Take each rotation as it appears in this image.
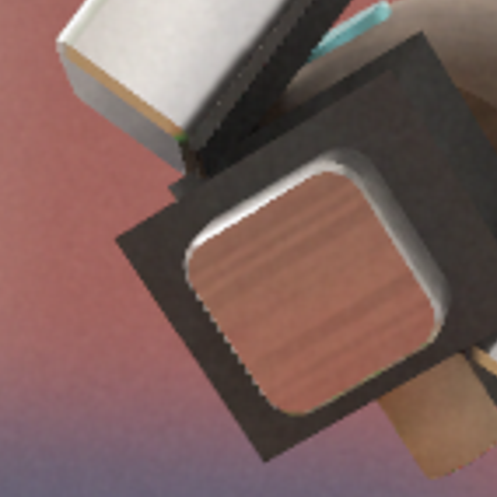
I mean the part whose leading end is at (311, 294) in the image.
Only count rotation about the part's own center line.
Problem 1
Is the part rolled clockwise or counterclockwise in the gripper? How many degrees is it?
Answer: 24° clockwise
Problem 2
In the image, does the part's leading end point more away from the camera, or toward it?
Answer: Toward
